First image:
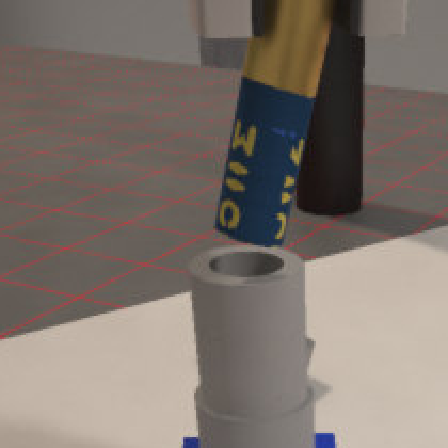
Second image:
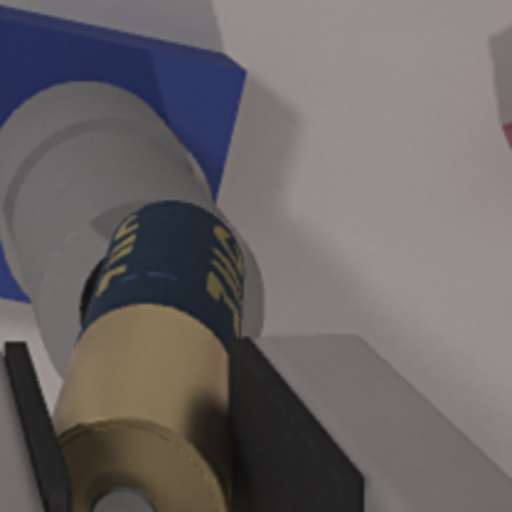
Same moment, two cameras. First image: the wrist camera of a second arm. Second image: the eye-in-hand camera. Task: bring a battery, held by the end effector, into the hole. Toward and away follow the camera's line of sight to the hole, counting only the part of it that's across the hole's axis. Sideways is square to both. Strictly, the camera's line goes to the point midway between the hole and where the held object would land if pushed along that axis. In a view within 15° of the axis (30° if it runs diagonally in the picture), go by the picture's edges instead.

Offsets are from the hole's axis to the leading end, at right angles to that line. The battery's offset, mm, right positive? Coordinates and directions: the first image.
1.0 mm

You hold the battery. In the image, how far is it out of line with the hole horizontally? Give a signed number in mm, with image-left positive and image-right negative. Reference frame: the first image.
-1.0 mm

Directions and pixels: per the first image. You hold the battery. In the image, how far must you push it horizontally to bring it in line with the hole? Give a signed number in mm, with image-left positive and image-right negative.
+1.0 mm

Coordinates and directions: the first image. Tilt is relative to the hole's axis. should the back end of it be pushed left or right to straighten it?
left

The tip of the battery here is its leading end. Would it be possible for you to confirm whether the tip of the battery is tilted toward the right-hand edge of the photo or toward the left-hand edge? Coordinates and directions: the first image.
It is tilted toward the left-hand edge.

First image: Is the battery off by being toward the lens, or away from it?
Toward the lens, 9.8 mm.

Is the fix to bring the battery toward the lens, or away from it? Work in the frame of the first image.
Away from the lens, 9.8 mm.

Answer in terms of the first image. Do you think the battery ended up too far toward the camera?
Yes

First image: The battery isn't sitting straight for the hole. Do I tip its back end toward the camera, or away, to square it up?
Toward

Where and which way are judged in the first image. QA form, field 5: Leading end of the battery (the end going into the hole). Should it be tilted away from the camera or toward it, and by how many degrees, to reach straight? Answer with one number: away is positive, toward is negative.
4.4°
